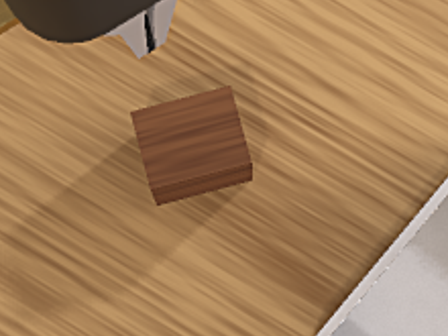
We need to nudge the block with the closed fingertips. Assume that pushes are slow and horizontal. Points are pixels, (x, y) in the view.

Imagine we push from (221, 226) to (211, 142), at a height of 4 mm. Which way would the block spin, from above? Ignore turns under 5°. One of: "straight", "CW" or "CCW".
CCW
